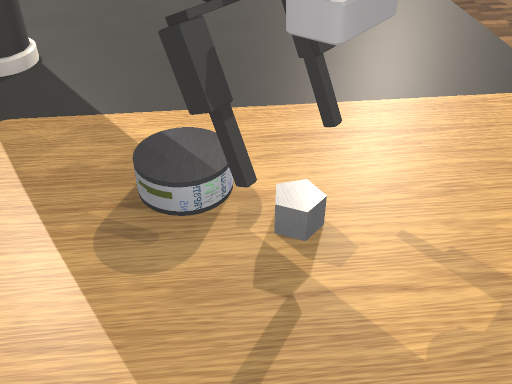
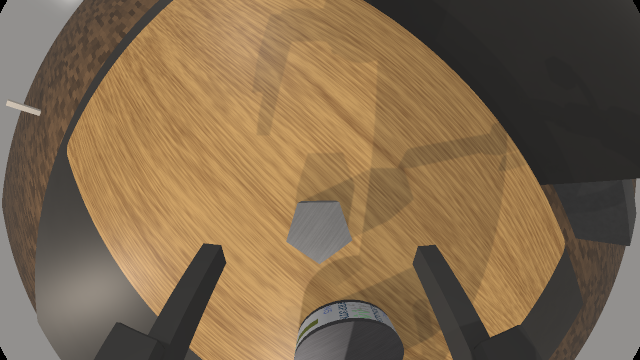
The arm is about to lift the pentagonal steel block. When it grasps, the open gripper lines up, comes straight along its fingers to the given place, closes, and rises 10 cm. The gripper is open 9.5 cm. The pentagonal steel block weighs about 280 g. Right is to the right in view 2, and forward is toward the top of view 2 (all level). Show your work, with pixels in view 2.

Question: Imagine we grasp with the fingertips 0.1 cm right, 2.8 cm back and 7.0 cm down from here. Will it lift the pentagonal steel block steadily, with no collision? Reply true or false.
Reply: Open fingertips: [262, 263] and [379, 263]
Their height above the table: -0.3 cm
Way in: a finger hits the table at [260, 270].
Answer: false
